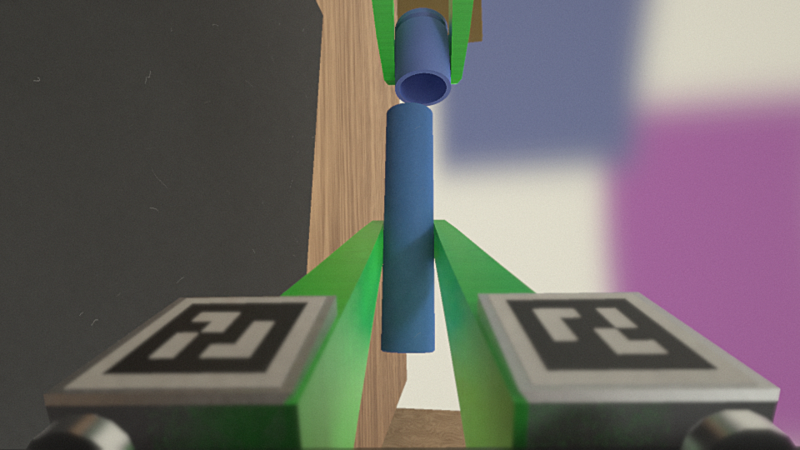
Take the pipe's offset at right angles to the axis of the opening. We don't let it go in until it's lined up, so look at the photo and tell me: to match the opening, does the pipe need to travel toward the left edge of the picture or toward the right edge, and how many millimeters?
Toward the right edge, 4.3 mm
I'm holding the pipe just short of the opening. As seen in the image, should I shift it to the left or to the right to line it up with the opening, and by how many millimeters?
To the right, 4.3 mm
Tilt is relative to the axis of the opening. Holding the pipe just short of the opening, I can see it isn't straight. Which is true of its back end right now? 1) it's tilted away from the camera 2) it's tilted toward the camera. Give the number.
1
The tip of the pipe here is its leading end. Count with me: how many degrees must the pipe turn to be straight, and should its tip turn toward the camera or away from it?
5 degrees, away from the camera.
